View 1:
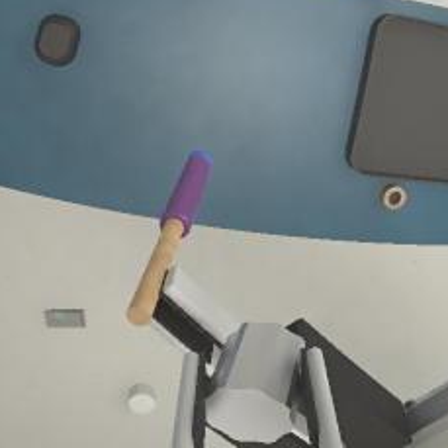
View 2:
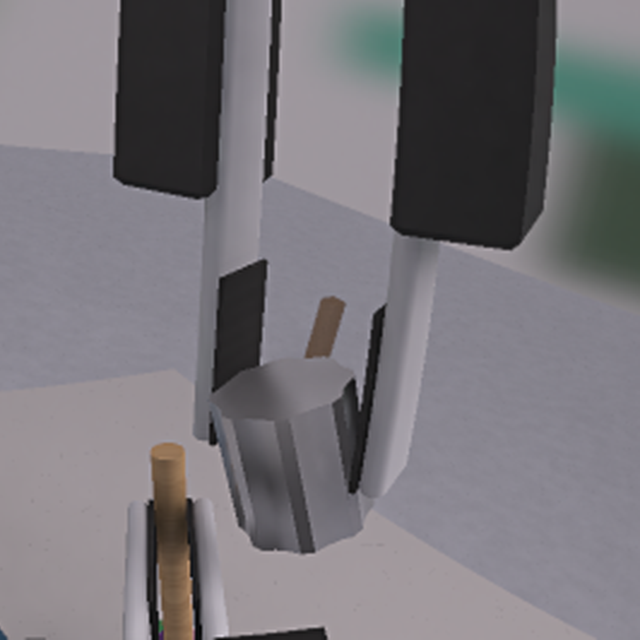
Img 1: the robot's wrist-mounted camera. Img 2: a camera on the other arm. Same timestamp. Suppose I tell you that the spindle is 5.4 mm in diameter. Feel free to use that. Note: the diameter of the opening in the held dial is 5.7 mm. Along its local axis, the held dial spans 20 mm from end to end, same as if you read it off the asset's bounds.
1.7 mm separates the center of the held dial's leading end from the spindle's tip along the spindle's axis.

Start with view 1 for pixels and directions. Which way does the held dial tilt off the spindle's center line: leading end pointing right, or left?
Right

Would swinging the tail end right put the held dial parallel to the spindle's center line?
Yes

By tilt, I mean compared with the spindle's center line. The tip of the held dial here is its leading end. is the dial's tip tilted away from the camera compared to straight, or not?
no

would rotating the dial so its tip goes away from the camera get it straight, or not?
yes

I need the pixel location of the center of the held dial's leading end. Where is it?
(267, 349)

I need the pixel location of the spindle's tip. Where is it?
(138, 316)

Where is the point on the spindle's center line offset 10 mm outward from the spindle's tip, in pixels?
(127, 344)

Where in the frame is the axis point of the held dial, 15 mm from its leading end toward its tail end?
(252, 398)

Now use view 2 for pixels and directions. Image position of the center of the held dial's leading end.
(306, 515)

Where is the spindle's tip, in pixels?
(167, 451)

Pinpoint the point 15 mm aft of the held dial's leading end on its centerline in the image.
(288, 421)

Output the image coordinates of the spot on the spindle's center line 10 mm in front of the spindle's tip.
(164, 397)

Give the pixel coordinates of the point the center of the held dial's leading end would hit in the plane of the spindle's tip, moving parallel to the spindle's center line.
(306, 524)

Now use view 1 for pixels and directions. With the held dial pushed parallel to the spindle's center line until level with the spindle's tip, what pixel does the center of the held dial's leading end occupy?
(267, 345)
